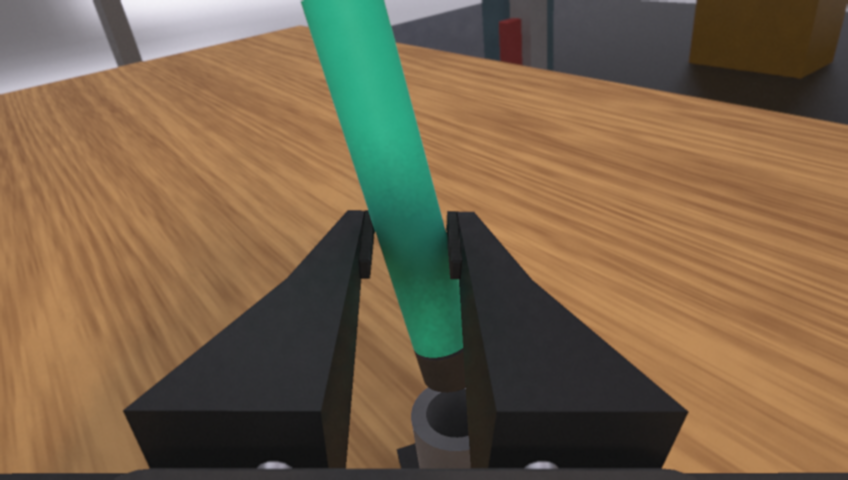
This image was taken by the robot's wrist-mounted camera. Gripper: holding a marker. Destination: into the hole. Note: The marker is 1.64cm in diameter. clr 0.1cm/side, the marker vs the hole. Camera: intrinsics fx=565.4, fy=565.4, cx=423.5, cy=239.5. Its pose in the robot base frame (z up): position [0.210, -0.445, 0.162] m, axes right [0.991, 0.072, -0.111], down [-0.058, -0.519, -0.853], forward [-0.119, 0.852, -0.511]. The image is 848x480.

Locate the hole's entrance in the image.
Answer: (457, 411)
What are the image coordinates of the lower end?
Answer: (453, 374)
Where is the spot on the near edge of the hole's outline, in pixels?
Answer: (460, 437)
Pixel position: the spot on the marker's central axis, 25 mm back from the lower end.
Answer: (430, 298)
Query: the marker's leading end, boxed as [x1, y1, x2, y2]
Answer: [427, 357, 479, 392]
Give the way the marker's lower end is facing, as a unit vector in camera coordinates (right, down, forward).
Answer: [0.25, 0.88, 0.41]
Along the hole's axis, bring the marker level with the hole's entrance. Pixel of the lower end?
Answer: (457, 414)
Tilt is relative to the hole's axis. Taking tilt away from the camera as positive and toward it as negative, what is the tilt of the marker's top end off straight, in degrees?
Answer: +6°
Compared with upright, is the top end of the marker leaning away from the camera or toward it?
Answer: away
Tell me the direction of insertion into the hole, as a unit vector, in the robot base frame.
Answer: [0.00, 0.00, -1.00]
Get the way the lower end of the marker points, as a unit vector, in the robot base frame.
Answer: [0.15, -0.09, -0.98]
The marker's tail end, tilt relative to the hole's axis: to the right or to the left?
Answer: Left
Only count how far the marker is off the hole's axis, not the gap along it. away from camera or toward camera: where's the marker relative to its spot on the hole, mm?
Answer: toward camera, 0.8 mm
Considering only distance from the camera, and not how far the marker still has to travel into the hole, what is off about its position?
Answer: It is too close to the camera
